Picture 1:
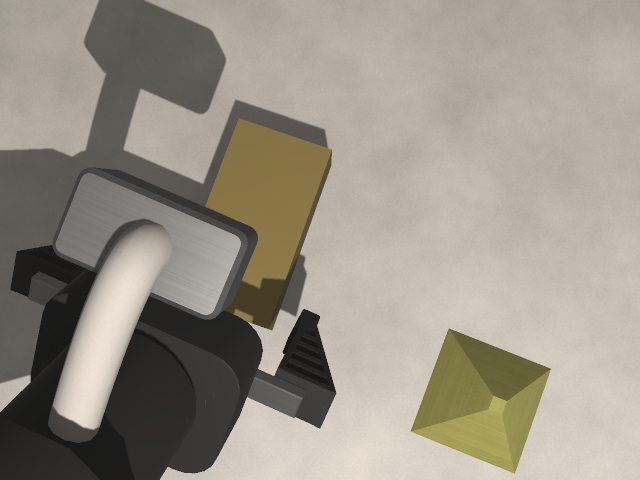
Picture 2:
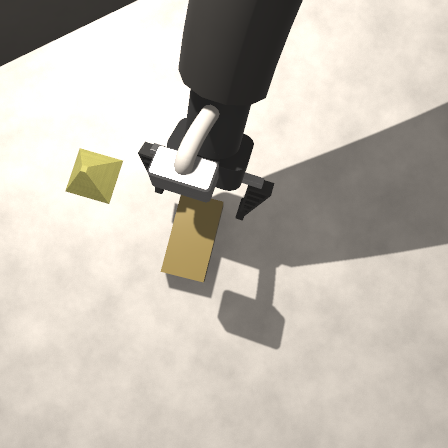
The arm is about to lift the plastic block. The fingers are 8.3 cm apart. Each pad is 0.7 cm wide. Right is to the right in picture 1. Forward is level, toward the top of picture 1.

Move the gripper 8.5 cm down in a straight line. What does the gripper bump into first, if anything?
The table
